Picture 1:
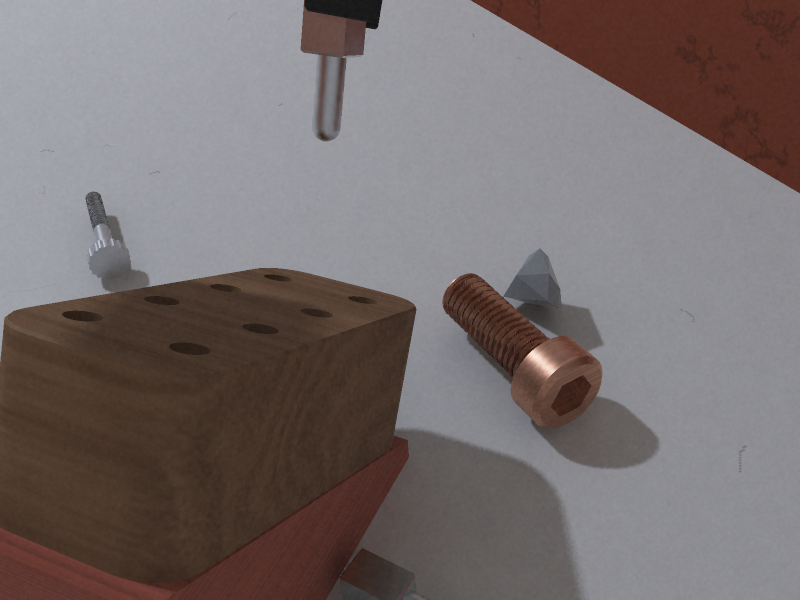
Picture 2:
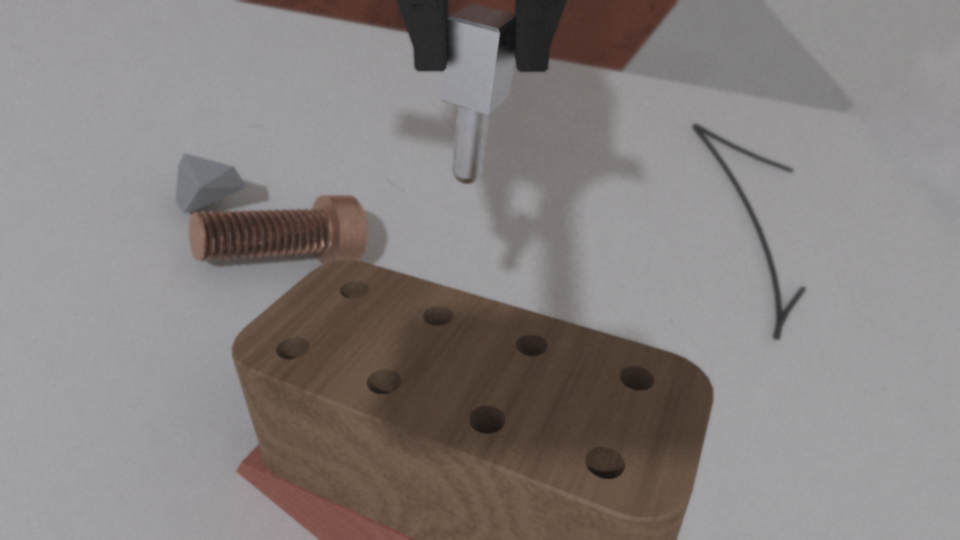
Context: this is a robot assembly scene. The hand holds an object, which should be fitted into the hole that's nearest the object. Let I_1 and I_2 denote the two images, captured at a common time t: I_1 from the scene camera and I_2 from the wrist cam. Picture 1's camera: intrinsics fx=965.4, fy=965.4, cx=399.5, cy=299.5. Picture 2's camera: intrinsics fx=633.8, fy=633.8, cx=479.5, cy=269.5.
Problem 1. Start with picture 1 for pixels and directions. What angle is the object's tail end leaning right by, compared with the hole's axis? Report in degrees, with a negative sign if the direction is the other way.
-4
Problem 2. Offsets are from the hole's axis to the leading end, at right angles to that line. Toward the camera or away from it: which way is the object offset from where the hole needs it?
Toward
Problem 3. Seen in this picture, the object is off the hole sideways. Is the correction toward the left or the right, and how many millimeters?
Toward the right, 4 mm
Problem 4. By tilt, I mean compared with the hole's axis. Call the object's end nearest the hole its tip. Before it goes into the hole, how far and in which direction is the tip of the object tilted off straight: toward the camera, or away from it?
6° away from the camera
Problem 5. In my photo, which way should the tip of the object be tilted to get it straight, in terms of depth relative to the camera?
Toward the camera
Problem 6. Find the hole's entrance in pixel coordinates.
x=316, y=312
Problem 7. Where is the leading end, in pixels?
x=325, y=141
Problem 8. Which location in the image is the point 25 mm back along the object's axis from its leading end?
x=334, y=21
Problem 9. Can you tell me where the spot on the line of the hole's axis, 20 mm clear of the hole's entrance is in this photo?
x=330, y=228
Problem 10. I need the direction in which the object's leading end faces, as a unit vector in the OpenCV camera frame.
[-0.11, 0.95, 0.31]
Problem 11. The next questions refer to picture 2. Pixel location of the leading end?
x=465, y=181
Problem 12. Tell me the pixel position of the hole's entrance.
x=438, y=315
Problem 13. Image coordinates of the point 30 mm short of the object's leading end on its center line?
x=482, y=38
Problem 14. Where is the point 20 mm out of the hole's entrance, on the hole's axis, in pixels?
x=435, y=249
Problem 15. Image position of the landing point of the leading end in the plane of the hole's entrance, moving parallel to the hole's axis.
x=467, y=326
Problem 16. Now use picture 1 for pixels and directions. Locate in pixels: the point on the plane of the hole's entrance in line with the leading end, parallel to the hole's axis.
x=297, y=317
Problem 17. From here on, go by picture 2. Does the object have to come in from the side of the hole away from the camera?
No
